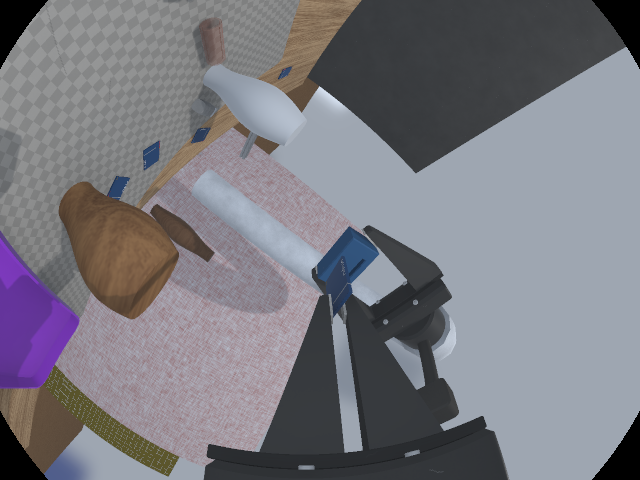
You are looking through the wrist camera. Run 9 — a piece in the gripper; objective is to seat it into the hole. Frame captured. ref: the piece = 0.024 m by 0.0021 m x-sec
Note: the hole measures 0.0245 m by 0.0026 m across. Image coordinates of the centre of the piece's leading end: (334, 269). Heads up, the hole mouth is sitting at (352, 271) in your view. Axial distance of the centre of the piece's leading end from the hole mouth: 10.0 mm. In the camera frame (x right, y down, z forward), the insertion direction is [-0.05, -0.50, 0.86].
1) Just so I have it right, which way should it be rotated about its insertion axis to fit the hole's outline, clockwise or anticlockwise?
Clockwise
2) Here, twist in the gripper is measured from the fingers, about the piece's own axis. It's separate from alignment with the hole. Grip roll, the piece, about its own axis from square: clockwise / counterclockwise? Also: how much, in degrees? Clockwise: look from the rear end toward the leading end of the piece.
clockwise, 25 deg
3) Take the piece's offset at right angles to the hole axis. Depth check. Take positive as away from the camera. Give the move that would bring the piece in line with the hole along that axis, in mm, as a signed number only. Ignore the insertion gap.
+13.4
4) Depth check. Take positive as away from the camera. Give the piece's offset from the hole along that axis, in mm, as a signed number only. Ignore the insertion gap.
-13.4
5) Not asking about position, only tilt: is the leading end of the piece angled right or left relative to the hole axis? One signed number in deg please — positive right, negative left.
1
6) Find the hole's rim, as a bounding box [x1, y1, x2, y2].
[341, 259, 365, 283]
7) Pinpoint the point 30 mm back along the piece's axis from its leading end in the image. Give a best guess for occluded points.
(339, 303)
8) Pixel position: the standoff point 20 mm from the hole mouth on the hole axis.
(357, 290)
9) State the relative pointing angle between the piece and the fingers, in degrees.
0 deg
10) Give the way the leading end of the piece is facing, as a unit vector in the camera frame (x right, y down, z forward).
[-0.04, -0.52, 0.85]
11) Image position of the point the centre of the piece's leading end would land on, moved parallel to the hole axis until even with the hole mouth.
(333, 260)
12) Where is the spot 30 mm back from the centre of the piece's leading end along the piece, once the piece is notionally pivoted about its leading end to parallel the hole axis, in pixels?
(340, 303)
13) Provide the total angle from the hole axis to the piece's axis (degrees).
1 deg
